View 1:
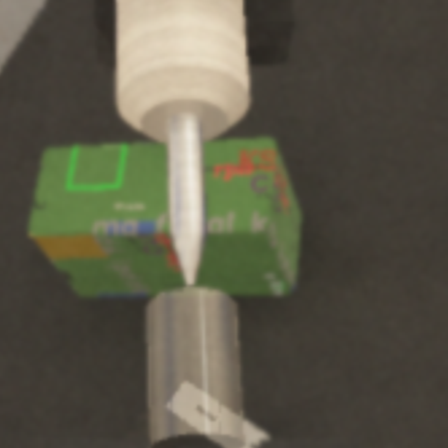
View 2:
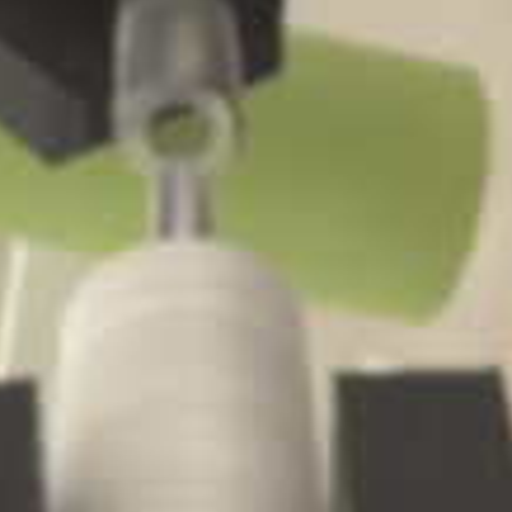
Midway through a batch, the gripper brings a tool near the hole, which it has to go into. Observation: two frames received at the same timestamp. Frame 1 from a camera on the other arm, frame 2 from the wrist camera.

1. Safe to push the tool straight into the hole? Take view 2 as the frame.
Yes. It's lined up and straight, so guide it straight in.
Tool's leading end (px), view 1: (190, 285)
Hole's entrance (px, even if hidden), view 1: (191, 303)
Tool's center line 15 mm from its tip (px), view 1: (184, 129)
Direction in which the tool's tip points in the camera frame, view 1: [0.04, 0.90, -0.43]
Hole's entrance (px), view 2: (179, 133)
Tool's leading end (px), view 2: (179, 147)
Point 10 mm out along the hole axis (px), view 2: (181, 233)
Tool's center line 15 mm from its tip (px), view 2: (183, 308)
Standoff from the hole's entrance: 1.5 mm
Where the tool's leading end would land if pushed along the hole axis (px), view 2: (179, 133)
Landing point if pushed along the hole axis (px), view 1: (191, 303)
